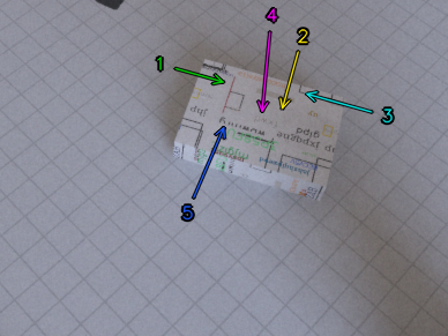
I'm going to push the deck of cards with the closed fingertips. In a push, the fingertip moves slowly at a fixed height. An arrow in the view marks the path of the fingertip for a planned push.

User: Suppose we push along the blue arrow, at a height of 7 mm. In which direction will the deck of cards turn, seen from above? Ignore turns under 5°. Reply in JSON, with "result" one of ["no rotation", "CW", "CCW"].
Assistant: {"result": "CW"}
